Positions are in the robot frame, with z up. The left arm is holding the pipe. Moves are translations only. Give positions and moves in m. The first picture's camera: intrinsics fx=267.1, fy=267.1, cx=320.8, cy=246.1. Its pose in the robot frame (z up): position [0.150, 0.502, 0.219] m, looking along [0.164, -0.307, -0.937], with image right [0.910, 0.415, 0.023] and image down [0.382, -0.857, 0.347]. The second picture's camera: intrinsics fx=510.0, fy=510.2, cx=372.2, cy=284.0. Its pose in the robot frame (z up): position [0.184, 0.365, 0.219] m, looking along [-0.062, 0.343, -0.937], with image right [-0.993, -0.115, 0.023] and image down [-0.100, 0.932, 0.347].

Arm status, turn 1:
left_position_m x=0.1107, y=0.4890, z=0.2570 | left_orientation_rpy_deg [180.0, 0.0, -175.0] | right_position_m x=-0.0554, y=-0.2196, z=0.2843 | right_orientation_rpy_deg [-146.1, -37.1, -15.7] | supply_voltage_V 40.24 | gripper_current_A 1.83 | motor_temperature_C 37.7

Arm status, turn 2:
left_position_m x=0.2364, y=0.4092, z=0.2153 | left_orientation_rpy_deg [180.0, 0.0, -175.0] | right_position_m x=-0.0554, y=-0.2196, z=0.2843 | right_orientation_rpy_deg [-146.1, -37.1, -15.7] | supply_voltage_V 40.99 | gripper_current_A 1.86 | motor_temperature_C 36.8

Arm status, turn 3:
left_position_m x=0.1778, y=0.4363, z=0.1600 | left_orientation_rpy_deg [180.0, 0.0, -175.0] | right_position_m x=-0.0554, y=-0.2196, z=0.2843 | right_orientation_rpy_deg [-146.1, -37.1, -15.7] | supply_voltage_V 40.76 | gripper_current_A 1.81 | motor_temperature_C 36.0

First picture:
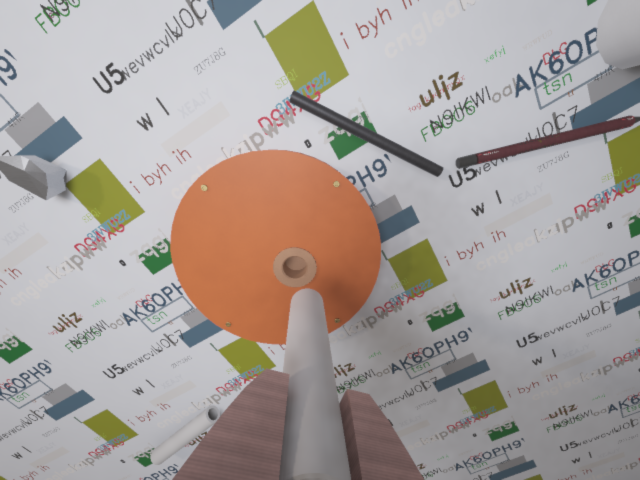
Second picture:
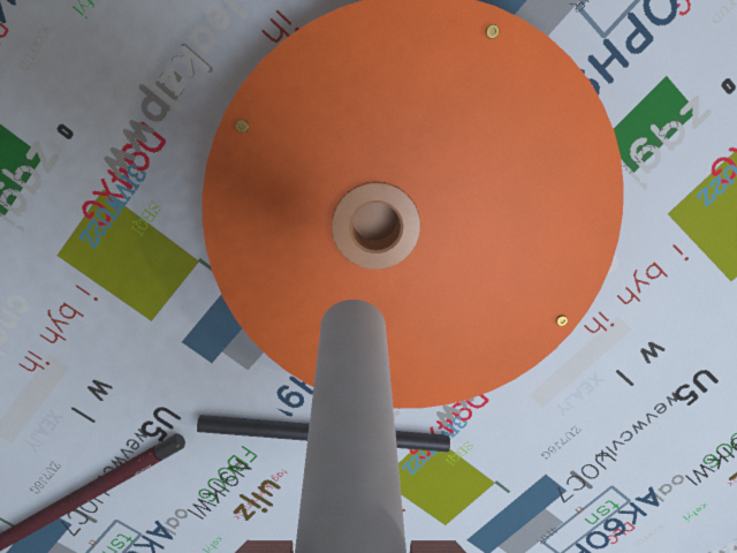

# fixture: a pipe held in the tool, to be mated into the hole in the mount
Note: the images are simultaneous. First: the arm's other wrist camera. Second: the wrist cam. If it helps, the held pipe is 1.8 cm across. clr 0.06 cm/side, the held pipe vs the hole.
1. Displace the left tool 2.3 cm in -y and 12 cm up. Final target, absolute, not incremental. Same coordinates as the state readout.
x=0.1778, y=0.4133, z=0.2800

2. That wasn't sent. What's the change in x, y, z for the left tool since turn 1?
x=0.0671, y=-0.0527, z=-0.0970
